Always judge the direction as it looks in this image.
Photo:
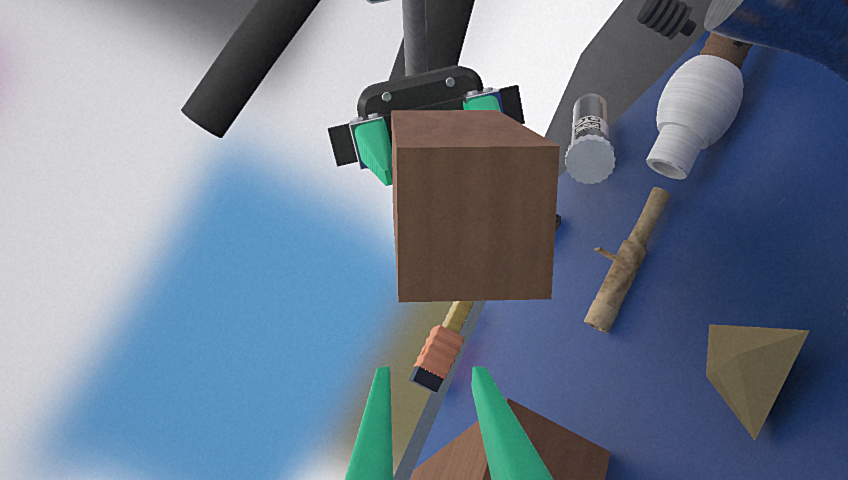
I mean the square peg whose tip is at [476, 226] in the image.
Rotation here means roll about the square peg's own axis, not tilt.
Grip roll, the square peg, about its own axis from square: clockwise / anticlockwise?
Clockwise
